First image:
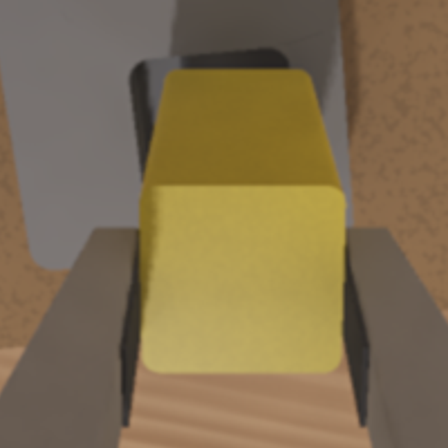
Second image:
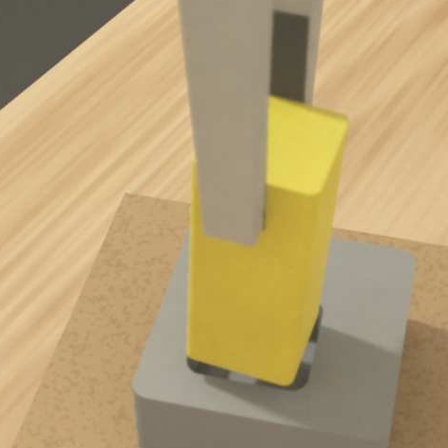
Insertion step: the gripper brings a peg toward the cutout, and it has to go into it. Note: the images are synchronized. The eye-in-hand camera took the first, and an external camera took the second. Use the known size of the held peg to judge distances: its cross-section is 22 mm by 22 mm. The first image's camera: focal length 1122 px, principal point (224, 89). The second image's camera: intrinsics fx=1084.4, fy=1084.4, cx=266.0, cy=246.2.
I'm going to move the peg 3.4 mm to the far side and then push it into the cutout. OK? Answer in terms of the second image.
Not yet. Swing the peg's tail end 2.2° left, pivoting on its leading end. Turn it 5.6° counterclockwise, as seen from its tail end. Then make that move, and push it straight in.
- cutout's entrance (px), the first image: (215, 130)
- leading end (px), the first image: (237, 139)
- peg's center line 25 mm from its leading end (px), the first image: (239, 197)
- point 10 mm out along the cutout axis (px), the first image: (214, 152)
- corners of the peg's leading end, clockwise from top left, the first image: (164, 69), (311, 69), (308, 207), (166, 207)
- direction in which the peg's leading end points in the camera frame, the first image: [0.00, -0.26, 0.97]
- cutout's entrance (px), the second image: (256, 335)
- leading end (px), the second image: (253, 331)
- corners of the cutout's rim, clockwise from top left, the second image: (212, 281), (325, 301), (305, 393), (182, 371)
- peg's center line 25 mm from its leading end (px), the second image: (262, 245)
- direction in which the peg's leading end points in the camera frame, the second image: [-0.07, 0.69, 0.72]
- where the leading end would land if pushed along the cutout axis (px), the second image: (253, 348)
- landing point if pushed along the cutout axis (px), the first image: (237, 127)
